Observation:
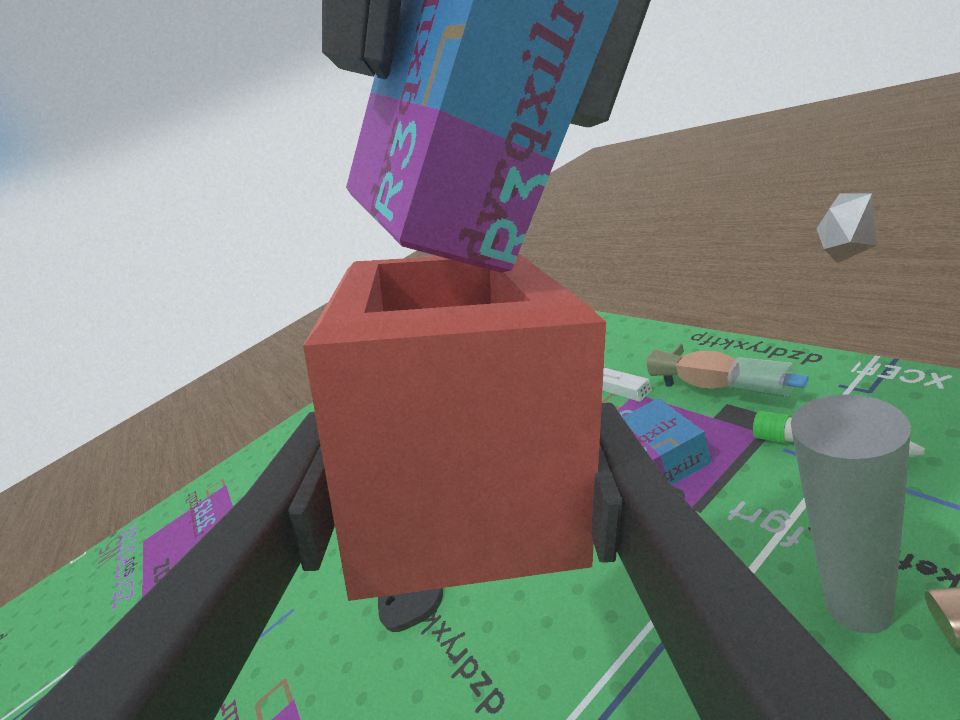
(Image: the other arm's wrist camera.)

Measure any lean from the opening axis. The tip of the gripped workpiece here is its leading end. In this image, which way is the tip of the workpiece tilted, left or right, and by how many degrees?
Left, 22.4 degrees
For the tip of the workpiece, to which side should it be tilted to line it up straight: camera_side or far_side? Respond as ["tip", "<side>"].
["tip", "camera_side"]
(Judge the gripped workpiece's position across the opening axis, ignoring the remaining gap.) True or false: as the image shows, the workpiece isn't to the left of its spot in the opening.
False
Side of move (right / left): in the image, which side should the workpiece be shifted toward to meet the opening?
Right
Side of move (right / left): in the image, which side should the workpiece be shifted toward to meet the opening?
Right
